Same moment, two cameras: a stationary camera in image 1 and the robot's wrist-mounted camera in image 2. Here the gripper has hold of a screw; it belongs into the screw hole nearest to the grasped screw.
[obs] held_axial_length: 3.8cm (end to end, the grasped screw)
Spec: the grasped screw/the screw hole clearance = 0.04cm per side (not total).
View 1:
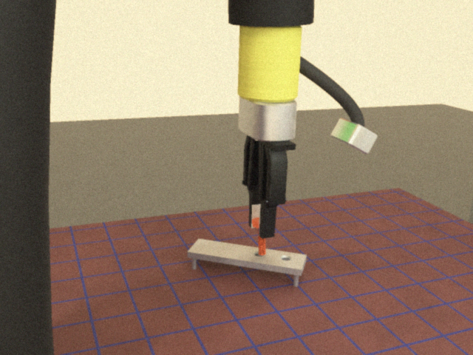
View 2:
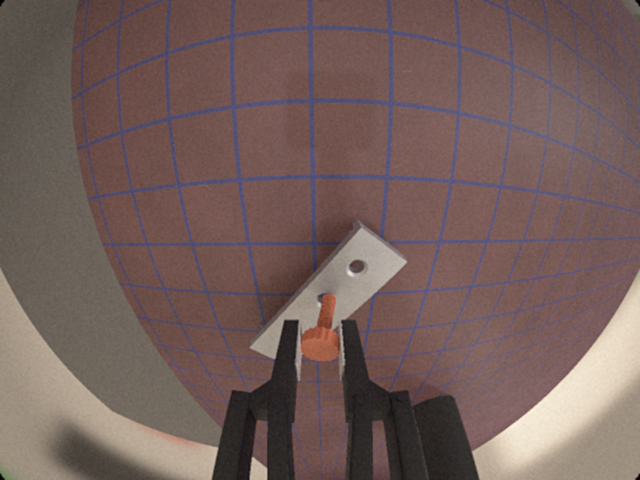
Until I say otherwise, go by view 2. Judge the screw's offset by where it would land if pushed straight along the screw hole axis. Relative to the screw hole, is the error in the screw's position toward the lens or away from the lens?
Toward the lens
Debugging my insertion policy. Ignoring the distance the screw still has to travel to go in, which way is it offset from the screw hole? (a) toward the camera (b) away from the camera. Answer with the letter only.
a
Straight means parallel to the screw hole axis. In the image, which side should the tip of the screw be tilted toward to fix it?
Left
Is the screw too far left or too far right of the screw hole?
right
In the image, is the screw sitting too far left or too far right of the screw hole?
Right
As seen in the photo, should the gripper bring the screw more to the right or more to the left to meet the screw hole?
It should bring it more to the left.
